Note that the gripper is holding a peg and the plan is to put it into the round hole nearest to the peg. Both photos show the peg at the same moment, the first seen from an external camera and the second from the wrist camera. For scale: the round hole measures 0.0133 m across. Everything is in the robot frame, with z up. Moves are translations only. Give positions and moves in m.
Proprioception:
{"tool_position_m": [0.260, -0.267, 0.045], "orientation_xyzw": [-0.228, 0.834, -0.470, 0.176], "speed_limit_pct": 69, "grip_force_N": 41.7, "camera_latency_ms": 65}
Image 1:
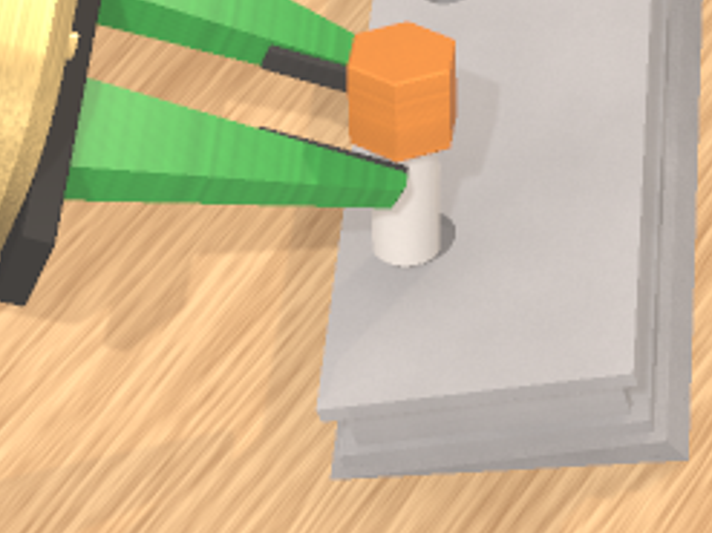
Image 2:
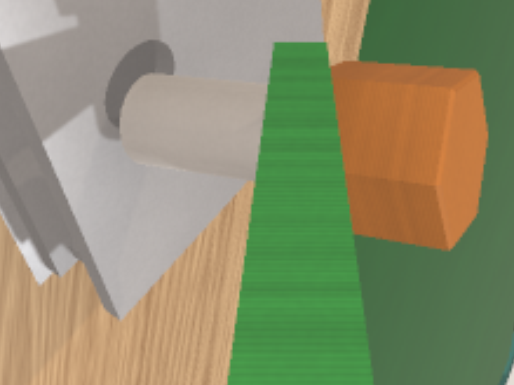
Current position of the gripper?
[0.260, -0.267, 0.045]
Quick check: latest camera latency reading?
65 ms
